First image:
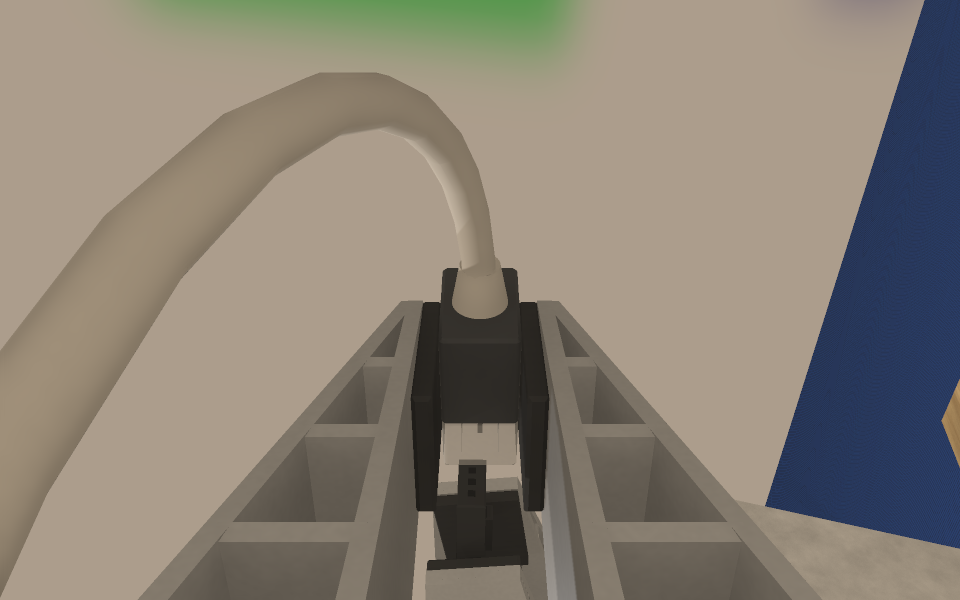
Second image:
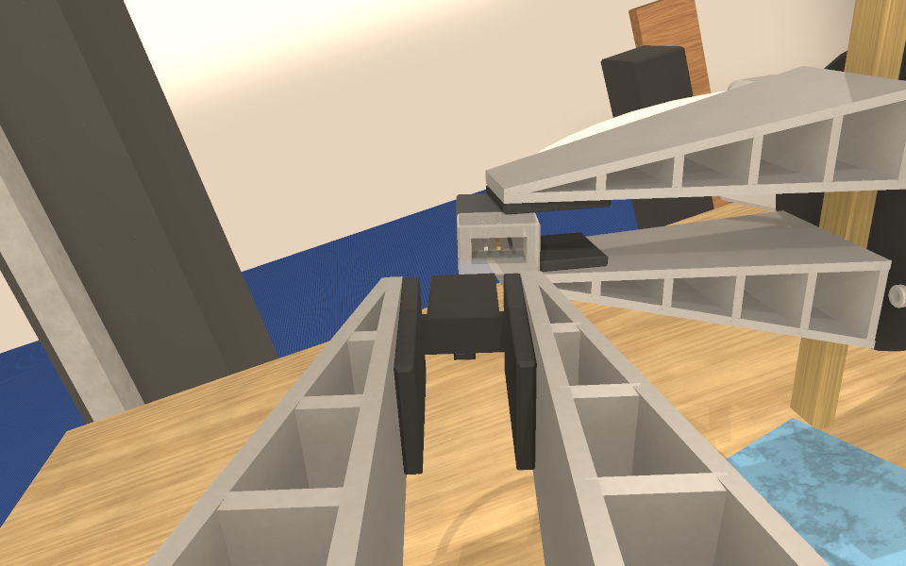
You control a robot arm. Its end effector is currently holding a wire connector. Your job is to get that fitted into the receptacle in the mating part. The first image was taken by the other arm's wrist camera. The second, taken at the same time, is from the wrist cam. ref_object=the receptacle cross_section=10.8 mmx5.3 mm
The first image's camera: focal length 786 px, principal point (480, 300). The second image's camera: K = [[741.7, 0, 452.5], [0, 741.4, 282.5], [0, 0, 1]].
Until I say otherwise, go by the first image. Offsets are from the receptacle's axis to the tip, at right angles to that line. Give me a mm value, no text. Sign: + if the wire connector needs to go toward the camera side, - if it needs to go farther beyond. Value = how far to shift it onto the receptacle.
7.4

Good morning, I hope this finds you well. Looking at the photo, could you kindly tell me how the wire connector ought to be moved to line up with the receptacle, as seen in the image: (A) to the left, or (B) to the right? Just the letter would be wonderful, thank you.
B

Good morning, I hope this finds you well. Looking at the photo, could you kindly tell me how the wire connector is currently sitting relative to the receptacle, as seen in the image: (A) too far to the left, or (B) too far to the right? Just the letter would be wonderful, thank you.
A
